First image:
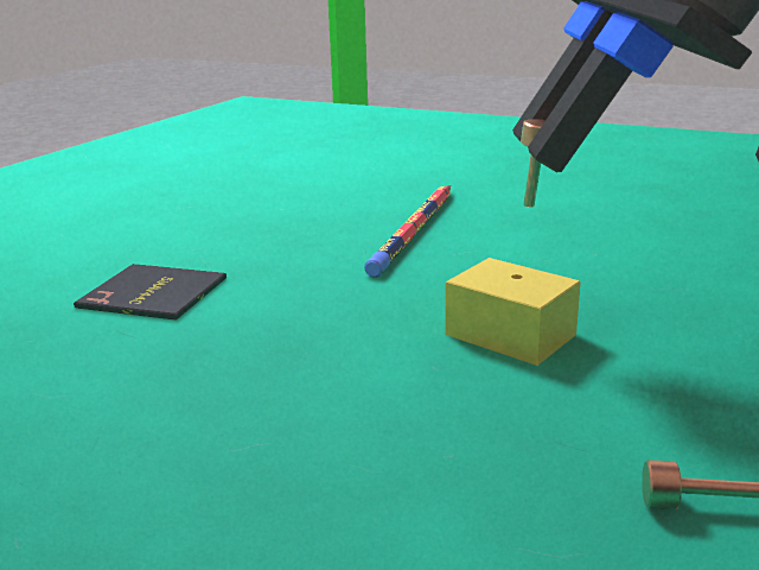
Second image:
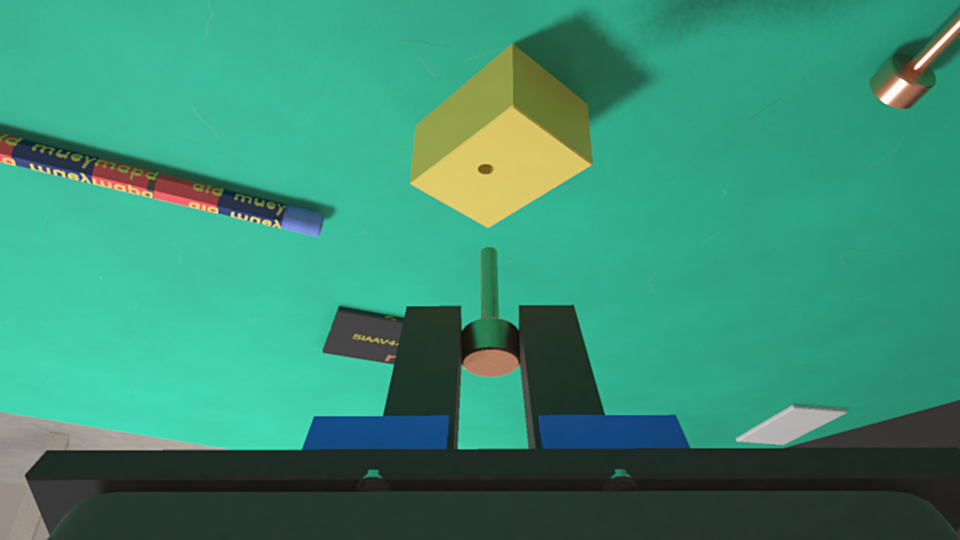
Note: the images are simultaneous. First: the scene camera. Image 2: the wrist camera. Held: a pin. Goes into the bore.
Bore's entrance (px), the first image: x=516, y=276
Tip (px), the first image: x=528, y=205
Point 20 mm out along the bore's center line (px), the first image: x=519, y=228
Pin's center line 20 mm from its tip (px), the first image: x=536, y=154
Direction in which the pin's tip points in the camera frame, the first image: [-0.07, 0.91, 0.42]
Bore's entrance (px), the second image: x=485, y=169
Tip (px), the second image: x=488, y=251
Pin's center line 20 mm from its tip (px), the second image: x=490, y=319
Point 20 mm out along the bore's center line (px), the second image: x=484, y=227
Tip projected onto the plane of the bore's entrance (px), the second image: x=490, y=162
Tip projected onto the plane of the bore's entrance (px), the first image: x=525, y=277
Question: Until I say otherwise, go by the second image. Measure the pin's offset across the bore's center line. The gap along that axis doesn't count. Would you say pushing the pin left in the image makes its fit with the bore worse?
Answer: No
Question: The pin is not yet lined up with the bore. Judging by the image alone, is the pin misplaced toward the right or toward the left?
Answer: Toward the right
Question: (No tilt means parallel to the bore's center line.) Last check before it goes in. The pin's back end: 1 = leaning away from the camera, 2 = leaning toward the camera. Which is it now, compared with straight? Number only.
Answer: 2
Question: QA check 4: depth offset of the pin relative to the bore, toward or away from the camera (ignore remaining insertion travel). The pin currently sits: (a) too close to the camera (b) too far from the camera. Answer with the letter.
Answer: a
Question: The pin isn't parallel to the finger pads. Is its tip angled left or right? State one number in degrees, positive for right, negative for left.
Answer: 0
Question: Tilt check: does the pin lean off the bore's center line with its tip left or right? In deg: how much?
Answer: 1 degree left
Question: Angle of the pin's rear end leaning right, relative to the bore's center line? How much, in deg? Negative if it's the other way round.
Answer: 1
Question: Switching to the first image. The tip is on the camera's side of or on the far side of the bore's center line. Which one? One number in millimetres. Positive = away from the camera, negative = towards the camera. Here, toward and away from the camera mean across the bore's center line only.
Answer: -0.4
